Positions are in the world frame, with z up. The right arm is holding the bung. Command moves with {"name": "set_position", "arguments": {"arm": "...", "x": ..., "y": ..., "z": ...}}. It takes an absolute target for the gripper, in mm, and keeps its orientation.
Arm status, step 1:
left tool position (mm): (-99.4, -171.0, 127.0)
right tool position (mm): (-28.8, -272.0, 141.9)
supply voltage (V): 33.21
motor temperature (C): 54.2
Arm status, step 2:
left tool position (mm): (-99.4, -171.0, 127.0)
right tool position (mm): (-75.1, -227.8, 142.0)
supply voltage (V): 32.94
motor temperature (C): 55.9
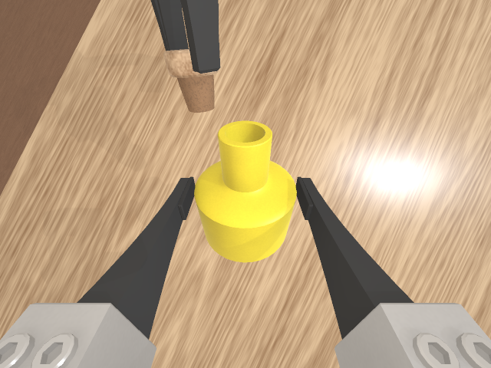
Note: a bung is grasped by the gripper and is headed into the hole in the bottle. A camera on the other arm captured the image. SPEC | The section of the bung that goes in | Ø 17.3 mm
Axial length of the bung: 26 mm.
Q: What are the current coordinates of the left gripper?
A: (-99.4, -171.0, 127.0)
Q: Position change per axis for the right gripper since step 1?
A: (-46.3, 44.2, 0.1)
